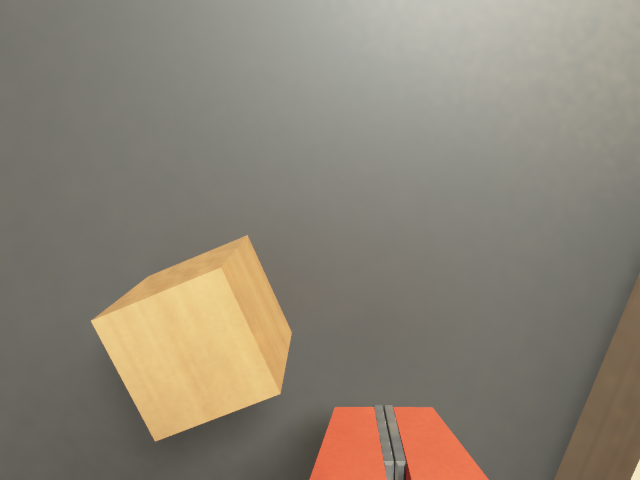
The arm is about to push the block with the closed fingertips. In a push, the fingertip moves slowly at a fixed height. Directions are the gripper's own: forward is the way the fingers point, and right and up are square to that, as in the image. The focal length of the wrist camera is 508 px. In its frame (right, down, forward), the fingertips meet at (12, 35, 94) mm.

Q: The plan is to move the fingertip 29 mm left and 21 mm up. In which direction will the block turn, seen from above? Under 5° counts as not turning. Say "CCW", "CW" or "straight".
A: CCW
